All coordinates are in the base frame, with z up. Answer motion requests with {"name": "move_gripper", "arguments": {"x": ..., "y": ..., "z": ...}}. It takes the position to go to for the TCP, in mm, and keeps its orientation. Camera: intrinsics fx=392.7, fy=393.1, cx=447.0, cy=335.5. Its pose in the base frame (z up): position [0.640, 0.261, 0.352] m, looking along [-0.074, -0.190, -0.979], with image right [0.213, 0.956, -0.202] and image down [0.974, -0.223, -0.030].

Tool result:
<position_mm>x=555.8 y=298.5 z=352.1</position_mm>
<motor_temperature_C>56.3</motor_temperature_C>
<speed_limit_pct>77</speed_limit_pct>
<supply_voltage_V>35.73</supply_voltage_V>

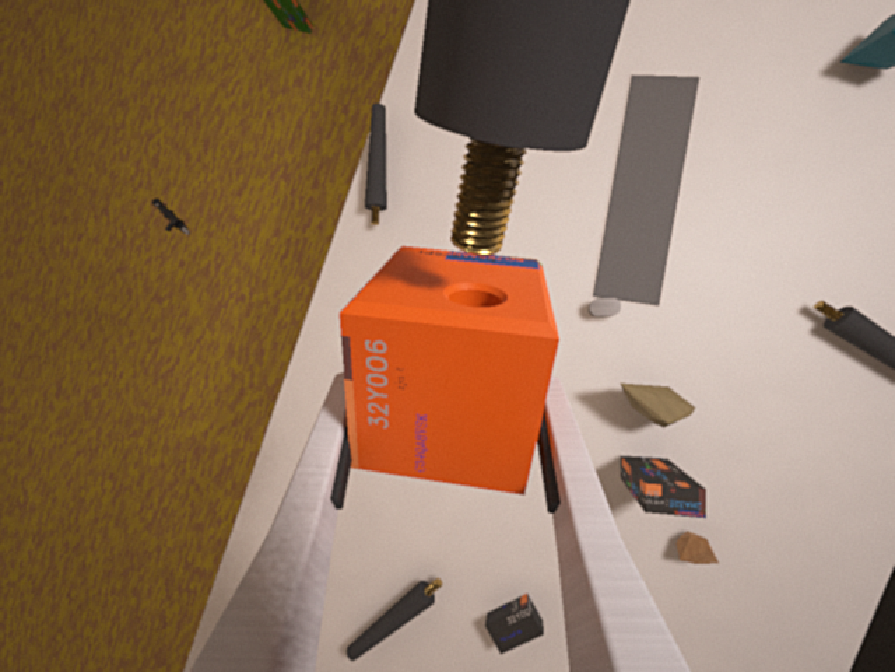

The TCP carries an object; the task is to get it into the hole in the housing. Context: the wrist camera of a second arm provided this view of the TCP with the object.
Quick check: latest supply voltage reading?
35.73 V
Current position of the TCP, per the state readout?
x=555.8 y=298.5 z=352.1
